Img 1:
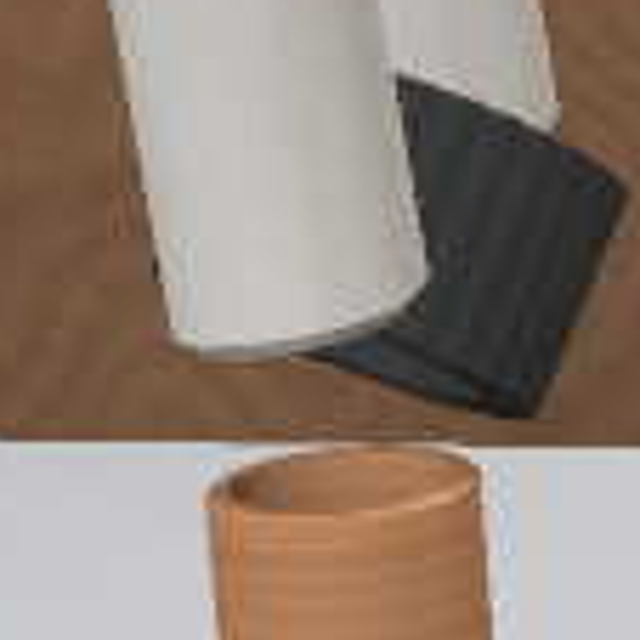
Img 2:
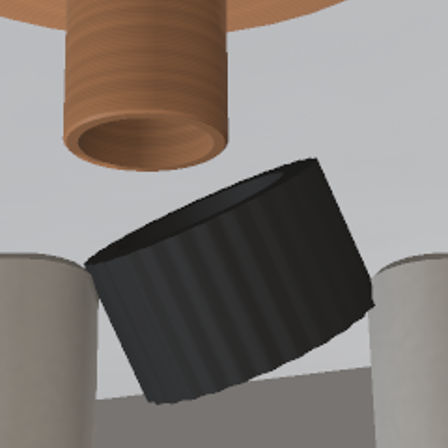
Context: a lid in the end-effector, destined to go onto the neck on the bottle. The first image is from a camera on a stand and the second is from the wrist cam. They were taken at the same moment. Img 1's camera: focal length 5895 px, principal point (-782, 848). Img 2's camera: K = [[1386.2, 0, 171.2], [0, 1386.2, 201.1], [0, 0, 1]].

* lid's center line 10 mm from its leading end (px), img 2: (254, 330)
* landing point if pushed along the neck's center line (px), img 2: (199, 142)
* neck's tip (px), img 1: (341, 480)
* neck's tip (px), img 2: (145, 144)
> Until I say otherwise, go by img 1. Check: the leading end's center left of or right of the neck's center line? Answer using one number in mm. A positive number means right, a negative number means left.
0.6
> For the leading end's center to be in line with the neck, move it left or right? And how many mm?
0.6 mm left
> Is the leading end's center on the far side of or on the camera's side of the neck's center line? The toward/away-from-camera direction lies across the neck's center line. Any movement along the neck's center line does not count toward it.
far side
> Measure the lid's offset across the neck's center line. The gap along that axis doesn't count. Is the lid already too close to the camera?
No
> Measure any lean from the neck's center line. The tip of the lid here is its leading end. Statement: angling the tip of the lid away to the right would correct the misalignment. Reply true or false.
true
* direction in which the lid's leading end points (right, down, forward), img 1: [-0.38, 0.93, 0.03]
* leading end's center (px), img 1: (342, 344)
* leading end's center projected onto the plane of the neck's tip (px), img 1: (352, 457)
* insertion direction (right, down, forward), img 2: [0.00, -0.95, 0.33]
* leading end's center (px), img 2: (199, 210)
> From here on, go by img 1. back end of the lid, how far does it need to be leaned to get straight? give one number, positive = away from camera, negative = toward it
-21°
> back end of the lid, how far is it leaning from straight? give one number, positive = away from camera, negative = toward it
+21°
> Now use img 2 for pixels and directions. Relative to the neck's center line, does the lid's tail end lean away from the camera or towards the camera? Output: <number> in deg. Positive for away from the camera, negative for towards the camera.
24
